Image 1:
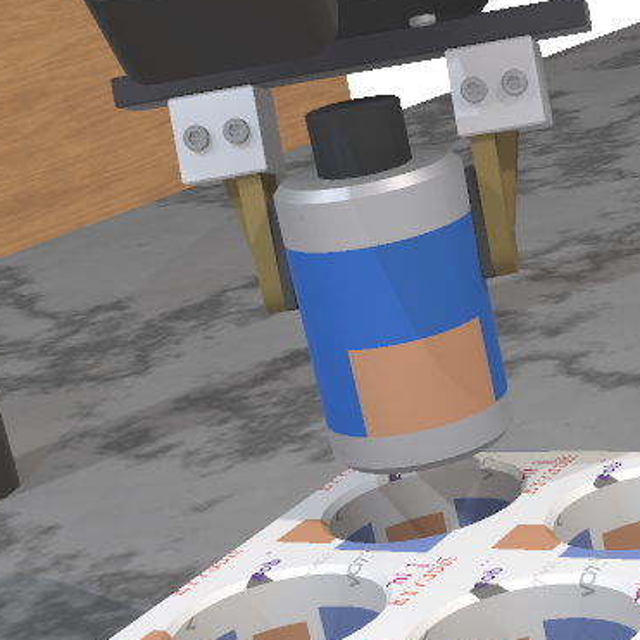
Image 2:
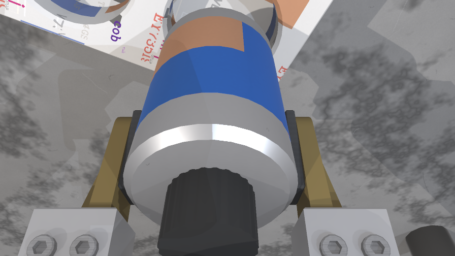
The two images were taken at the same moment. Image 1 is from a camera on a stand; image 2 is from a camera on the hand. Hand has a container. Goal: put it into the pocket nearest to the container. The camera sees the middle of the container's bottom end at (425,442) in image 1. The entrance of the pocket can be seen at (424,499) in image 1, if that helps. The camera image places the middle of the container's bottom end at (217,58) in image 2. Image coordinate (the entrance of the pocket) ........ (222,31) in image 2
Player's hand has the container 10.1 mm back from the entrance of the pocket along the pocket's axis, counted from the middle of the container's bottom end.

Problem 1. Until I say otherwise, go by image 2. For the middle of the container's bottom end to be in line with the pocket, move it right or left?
right
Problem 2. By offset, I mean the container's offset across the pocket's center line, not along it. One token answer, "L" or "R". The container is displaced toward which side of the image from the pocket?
L
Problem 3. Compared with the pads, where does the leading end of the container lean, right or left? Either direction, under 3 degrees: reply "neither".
neither
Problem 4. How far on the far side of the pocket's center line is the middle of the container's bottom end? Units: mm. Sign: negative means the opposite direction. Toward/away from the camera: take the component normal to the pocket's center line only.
5
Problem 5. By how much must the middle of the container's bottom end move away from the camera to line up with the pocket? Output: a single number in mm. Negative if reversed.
-5
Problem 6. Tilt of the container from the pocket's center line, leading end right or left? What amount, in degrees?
0 degrees
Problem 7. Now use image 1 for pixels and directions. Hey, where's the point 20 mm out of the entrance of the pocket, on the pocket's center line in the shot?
(403,407)
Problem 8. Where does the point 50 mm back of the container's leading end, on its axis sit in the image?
(373,205)
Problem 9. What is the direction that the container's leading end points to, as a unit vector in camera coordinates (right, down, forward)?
[0.18, 0.93, 0.31]
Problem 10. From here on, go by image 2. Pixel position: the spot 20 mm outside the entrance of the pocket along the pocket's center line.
(221,59)
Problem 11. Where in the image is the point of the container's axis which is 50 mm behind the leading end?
(212,168)
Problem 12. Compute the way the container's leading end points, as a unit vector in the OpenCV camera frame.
[0.00, -0.66, 0.75]
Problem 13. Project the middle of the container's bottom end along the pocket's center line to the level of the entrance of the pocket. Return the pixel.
(217,44)
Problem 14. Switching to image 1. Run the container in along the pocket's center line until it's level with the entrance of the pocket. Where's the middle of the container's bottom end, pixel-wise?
(435,488)
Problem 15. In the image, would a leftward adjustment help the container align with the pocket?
Yes
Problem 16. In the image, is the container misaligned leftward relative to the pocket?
No
